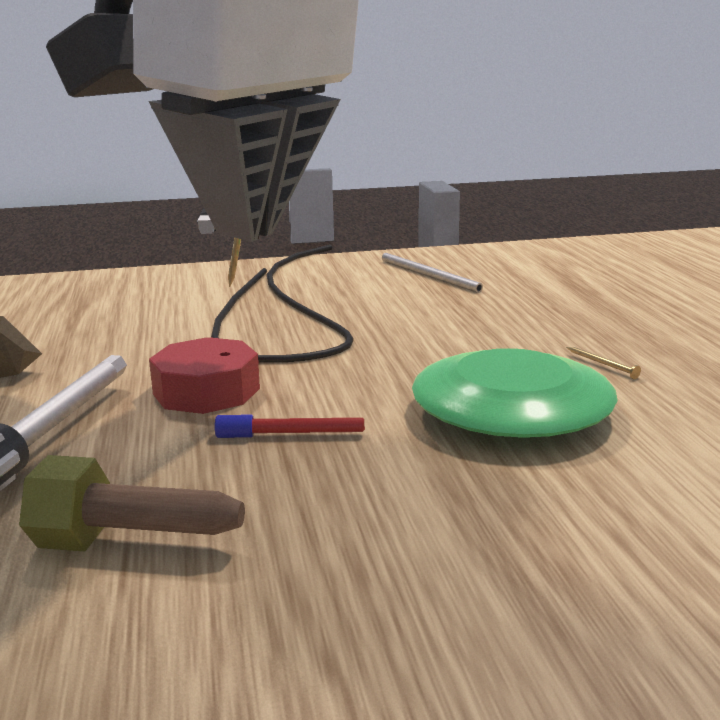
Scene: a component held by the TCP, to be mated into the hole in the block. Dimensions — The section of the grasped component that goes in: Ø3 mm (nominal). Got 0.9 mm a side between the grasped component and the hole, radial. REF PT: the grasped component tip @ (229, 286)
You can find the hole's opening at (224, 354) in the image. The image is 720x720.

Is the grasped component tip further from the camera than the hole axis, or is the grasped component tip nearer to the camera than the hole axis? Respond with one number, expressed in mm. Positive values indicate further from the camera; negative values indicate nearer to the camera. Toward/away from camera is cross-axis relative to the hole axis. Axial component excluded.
-2

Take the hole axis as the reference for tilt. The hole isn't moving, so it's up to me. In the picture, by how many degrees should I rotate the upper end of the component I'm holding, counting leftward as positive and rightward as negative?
13°

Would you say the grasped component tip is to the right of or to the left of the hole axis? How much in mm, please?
4 mm right

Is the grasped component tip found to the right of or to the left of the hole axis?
Right

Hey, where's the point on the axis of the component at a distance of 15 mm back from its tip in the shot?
(235, 253)

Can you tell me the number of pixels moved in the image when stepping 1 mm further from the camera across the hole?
0.8

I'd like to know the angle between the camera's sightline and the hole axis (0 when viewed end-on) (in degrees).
69

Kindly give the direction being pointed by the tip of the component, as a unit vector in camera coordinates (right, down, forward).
[-0.21, 0.92, 0.34]

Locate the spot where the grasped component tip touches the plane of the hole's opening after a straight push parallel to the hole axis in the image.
(234, 354)

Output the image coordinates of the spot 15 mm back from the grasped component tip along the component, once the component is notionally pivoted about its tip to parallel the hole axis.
(227, 252)
